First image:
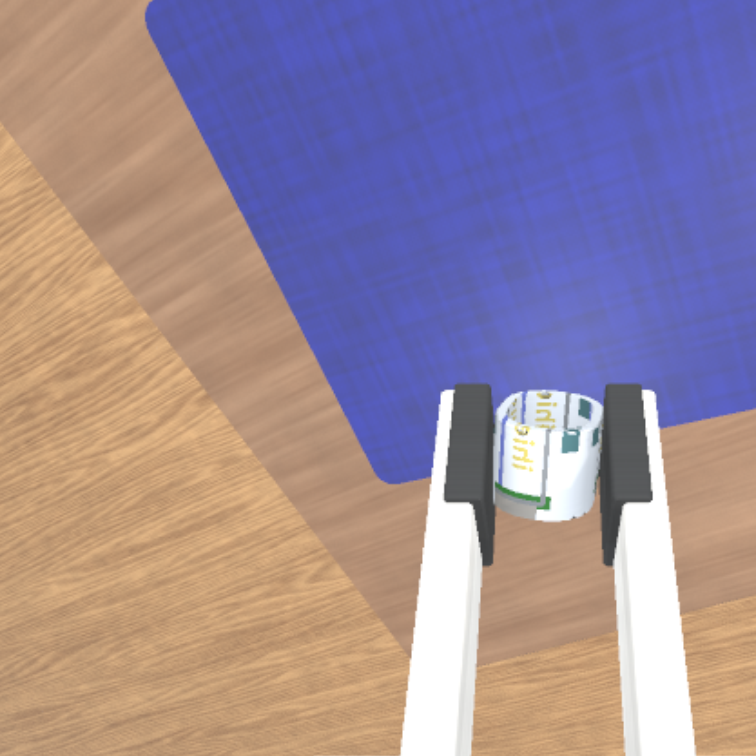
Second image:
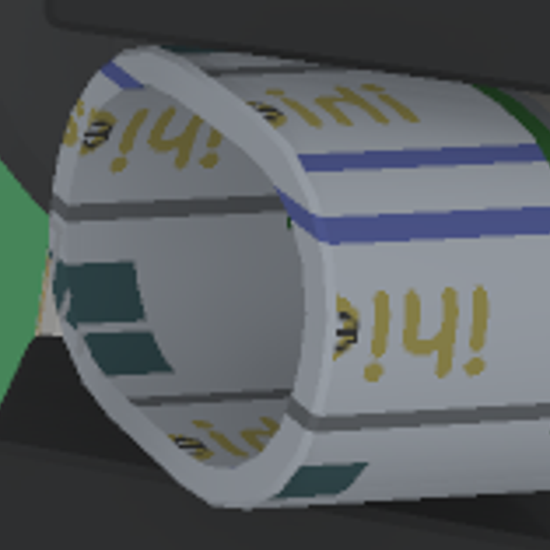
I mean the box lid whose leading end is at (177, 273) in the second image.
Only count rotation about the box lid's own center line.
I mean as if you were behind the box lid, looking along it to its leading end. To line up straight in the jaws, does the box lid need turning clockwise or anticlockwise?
Clockwise

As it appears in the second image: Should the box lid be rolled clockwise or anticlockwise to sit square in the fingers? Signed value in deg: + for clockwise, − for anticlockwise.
-11
